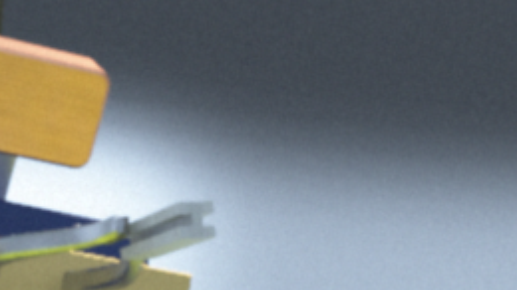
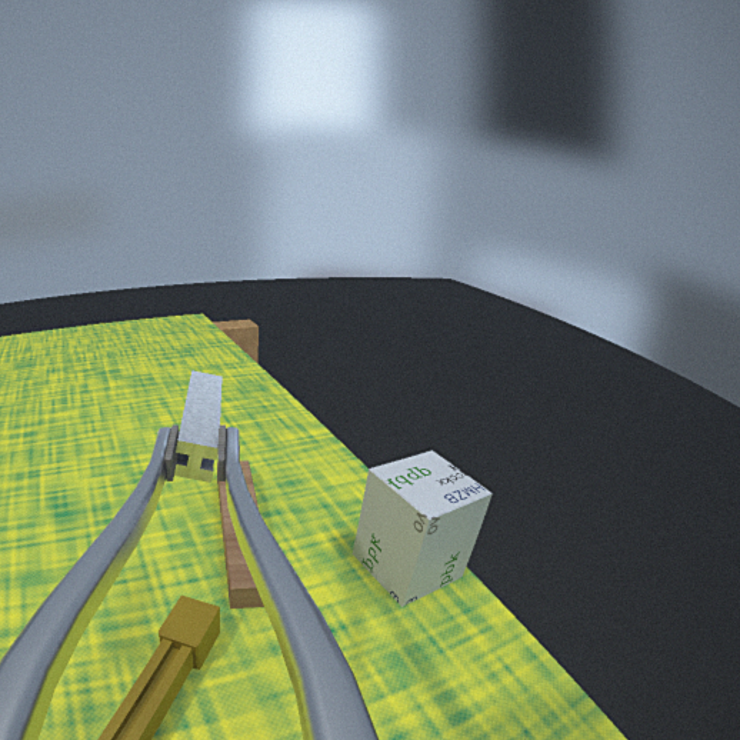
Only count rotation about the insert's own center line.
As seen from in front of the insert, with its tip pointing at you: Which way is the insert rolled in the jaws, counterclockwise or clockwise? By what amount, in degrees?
Counterclockwise, 13 degrees

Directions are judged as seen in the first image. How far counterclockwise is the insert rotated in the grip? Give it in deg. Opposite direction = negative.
+13

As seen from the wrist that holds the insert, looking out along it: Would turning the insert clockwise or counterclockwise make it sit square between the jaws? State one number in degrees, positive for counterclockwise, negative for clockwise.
+13

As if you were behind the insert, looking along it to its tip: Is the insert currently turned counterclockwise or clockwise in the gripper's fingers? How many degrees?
Clockwise, 13 degrees

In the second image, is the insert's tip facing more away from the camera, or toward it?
Away
